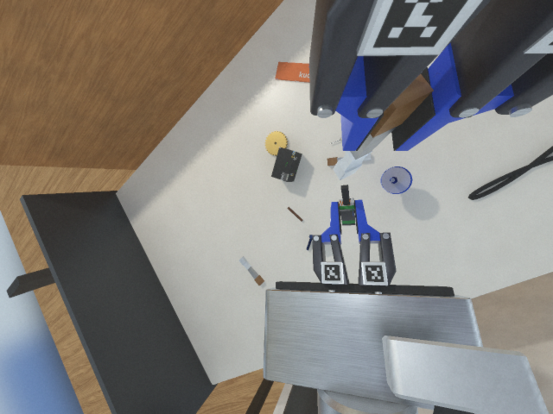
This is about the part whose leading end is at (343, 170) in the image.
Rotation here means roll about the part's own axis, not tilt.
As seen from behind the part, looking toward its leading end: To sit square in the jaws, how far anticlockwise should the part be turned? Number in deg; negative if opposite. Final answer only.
-27
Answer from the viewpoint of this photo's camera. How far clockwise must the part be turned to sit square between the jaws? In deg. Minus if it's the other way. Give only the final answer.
27
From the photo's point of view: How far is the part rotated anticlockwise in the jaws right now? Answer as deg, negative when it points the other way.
27
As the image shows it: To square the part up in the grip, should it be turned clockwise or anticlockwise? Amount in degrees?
clockwise, 27 deg
